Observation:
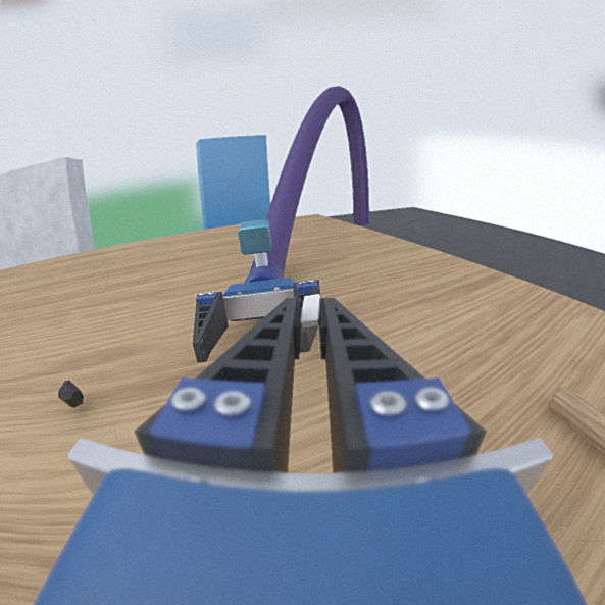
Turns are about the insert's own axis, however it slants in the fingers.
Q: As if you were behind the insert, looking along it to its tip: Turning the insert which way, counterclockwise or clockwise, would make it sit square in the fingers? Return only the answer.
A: clockwise

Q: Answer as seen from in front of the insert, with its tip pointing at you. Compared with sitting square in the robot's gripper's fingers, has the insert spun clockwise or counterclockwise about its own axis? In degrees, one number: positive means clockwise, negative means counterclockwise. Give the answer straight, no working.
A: +11

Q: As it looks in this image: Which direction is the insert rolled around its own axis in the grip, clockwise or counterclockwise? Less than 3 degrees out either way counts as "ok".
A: counterclockwise
